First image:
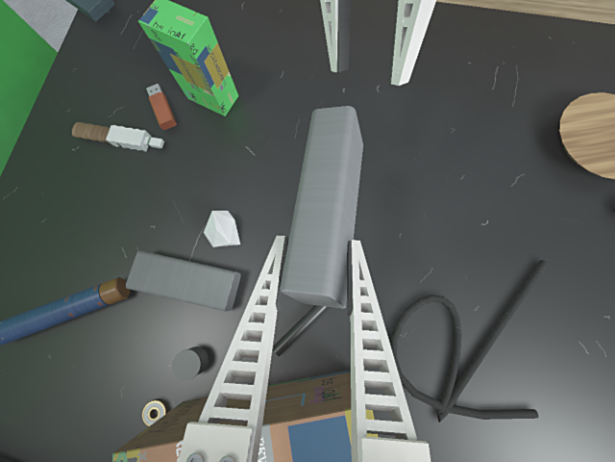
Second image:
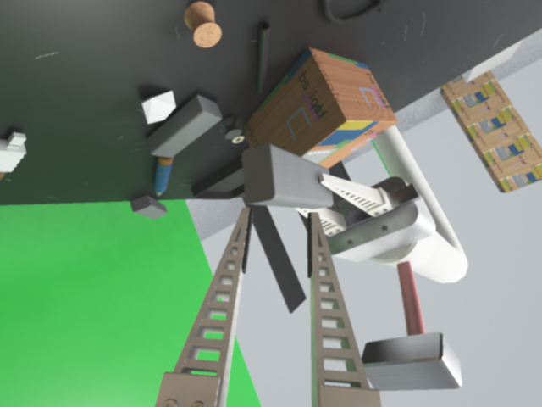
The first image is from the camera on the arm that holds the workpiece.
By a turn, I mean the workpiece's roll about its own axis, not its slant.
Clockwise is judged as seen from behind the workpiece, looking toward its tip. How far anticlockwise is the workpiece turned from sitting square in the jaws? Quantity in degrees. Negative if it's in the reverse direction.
17
